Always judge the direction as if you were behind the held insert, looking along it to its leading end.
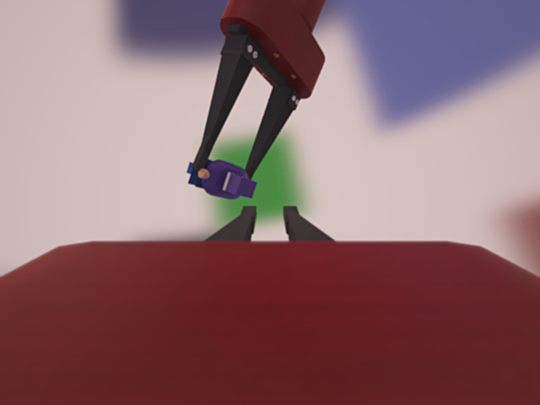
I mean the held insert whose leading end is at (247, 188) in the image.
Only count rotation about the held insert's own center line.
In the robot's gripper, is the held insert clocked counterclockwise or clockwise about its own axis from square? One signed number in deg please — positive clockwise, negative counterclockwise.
6
